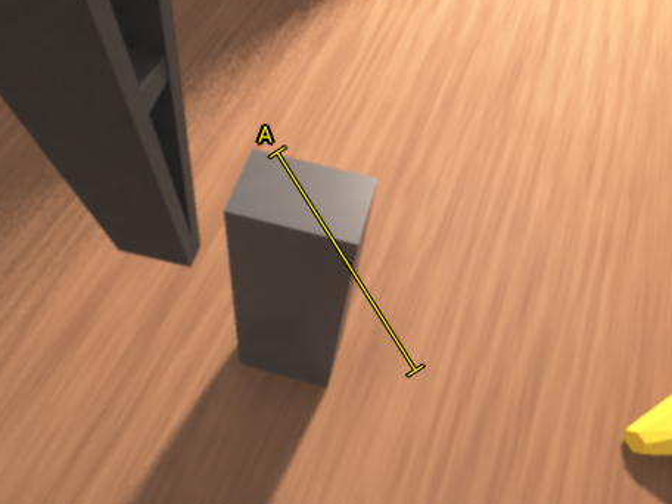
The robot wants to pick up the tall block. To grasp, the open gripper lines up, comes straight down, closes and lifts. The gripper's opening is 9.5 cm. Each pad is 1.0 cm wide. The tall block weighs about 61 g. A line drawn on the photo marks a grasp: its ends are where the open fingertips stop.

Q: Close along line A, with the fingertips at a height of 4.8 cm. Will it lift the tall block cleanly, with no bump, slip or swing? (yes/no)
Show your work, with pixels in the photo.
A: Open fingertips: (277, 152) and (415, 370)
Way in: clear.
The fingers overlap it by 3.8 cm from their tips.
They meet a corner or a slope.
That's too steep for friction to hold.
Answer: no
